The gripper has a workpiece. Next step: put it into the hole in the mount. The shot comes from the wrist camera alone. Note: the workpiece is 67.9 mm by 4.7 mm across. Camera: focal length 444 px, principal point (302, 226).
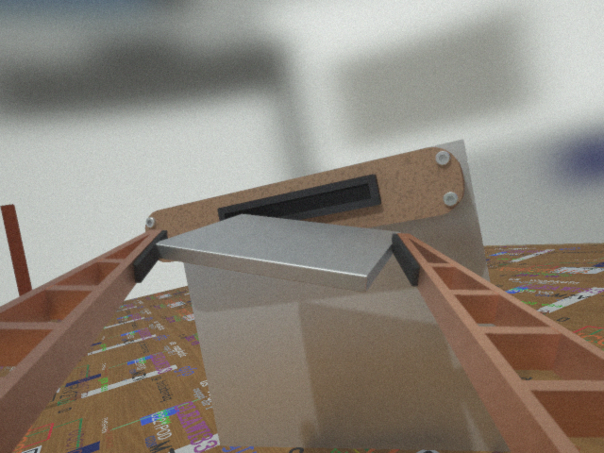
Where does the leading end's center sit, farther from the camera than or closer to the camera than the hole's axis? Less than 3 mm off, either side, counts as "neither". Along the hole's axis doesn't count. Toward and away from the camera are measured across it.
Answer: closer

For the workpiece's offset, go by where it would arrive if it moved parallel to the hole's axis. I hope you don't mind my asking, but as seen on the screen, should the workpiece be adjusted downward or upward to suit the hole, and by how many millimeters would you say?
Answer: Upward, 11 mm

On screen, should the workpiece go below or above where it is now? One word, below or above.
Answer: above

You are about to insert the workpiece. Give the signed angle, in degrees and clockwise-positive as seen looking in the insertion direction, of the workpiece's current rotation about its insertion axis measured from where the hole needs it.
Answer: +16.3°

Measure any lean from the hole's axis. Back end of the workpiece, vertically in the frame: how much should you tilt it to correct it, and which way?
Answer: 5.2°, up
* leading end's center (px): (316, 227)
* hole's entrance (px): (292, 206)
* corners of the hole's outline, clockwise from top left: (224, 213), (368, 183), (371, 198), (226, 227)
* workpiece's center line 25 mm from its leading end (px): (293, 241)
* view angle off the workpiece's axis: 22.2 degrees
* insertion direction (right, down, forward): [0.36, -0.09, 0.93]
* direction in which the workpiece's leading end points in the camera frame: [0.36, -0.18, 0.92]
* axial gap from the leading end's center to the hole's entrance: 9 mm
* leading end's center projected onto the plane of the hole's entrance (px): (323, 225)
